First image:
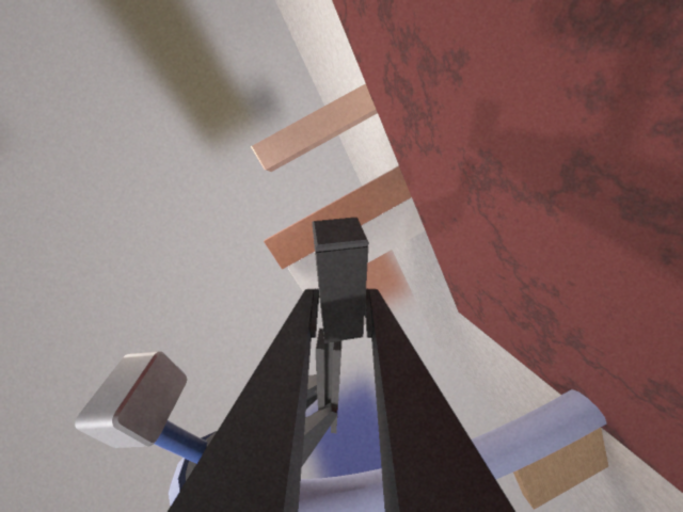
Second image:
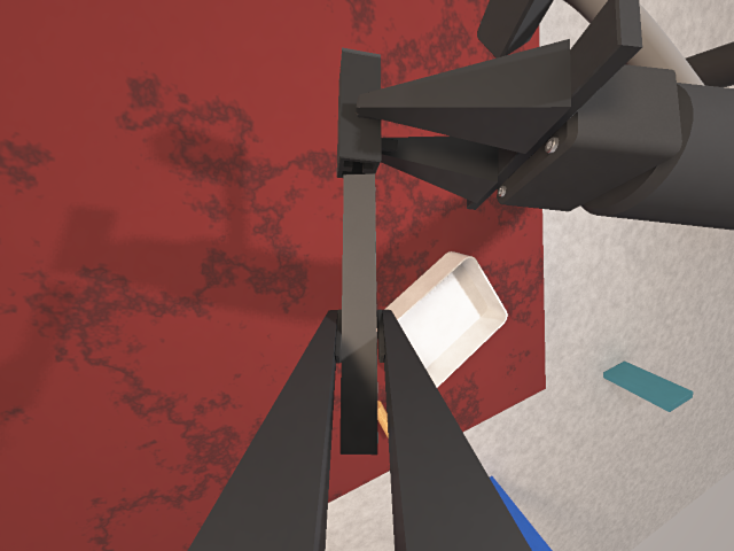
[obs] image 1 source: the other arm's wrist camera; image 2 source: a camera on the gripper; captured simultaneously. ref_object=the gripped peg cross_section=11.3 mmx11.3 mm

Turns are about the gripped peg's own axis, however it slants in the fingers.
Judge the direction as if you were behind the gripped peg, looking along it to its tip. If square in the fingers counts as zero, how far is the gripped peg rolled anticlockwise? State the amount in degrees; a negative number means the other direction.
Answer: 4

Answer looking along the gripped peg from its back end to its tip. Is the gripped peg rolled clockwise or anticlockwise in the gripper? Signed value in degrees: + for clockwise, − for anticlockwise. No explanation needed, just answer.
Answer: -4
